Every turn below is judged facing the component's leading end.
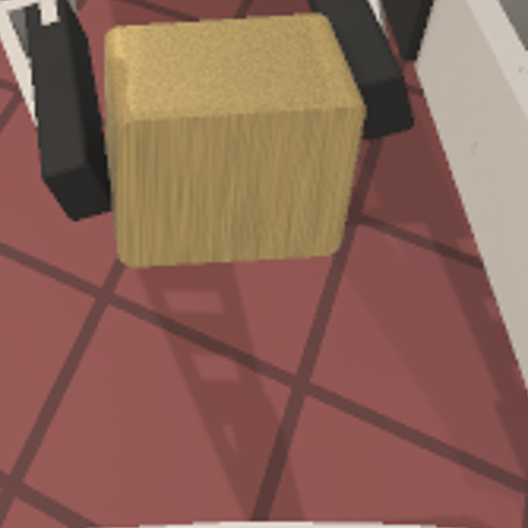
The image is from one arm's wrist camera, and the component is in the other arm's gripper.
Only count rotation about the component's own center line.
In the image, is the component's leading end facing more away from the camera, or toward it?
Toward
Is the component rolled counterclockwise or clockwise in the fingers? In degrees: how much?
Clockwise, 18.2°
